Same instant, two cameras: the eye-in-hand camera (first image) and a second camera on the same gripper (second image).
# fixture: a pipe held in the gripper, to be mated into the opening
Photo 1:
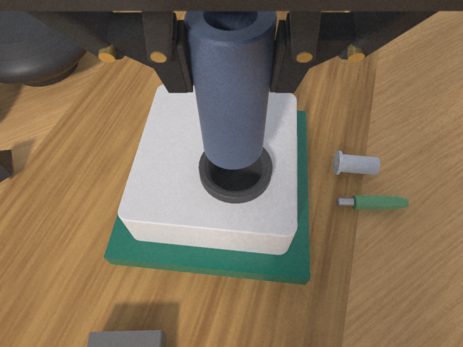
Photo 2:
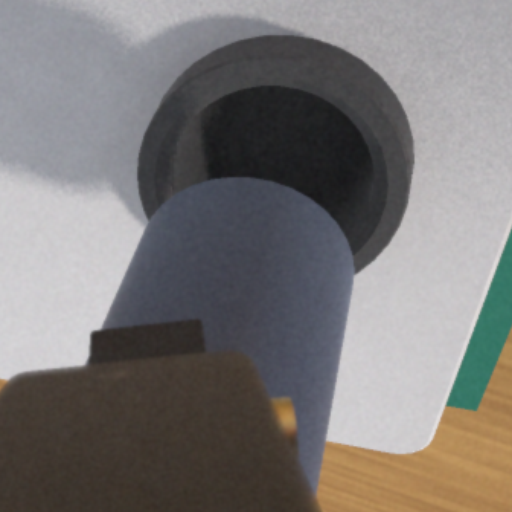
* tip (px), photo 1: (233, 144)
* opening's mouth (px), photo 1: (235, 165)
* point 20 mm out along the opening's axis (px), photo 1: (236, 141)
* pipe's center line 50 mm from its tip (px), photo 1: (231, 57)
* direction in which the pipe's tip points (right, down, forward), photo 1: [0.02, 0.52, 0.85]
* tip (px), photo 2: (242, 272)
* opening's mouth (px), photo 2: (265, 190)
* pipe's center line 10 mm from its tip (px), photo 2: (227, 321)
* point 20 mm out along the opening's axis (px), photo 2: (238, 273)
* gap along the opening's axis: 18 mm
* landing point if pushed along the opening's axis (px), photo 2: (266, 198)
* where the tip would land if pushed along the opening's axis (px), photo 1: (233, 165)
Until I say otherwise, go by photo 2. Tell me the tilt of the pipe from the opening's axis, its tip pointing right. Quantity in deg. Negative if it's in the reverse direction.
-1
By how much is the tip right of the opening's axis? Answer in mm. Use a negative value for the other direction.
0
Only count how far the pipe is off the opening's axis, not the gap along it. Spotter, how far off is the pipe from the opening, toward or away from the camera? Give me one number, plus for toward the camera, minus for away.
-1 mm
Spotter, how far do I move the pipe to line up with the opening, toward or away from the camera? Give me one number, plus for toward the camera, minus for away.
+1 mm
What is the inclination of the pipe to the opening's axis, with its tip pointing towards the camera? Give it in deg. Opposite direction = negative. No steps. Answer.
1
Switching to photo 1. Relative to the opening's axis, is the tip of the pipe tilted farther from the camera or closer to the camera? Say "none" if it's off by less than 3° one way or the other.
none
